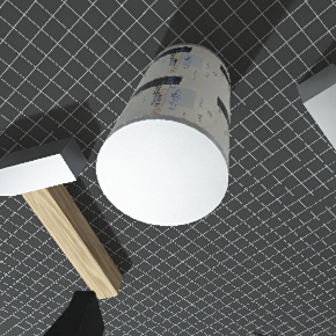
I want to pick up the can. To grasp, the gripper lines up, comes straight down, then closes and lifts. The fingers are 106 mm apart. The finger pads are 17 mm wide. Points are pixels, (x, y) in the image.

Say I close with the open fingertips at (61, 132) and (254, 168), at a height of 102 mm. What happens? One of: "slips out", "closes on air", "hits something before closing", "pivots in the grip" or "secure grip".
secure grip
